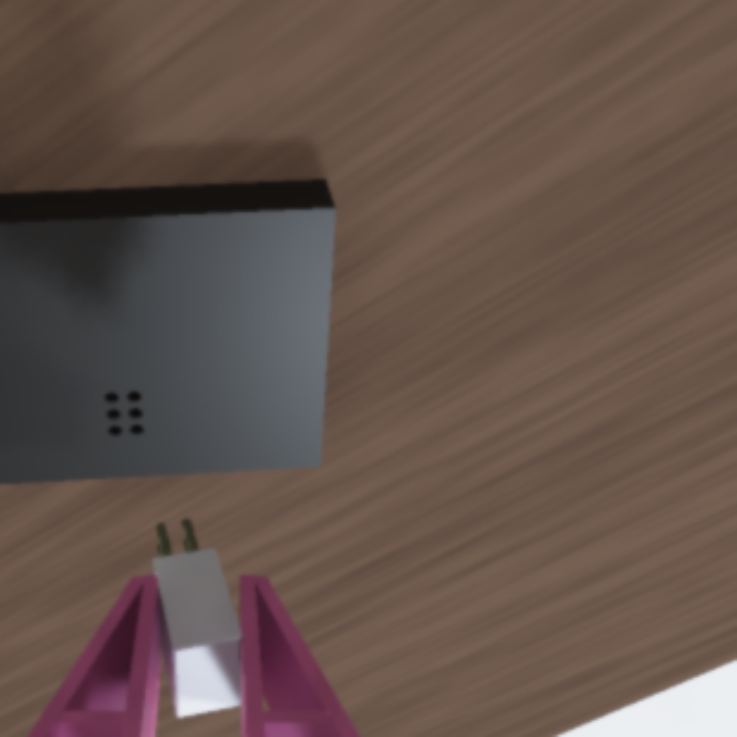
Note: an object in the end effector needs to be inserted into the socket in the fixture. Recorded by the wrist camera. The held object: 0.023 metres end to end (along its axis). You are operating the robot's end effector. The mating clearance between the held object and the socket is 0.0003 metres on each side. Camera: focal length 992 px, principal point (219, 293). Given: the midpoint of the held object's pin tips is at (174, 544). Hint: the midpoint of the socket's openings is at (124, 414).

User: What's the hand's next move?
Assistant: Swing the object's tail end 9° left and 6° to the far side, pivoting on its tip. Shift the object 7.2 mm left and 2.2 mm to the far side. Then guide it straight in.
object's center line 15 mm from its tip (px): (196, 628)
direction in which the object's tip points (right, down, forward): [-0.21, -0.46, 0.86]
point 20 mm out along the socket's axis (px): (122, 507)
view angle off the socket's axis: 41°
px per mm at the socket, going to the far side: 4.7
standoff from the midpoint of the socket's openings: 29.0 mm
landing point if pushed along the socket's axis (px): (169, 403)
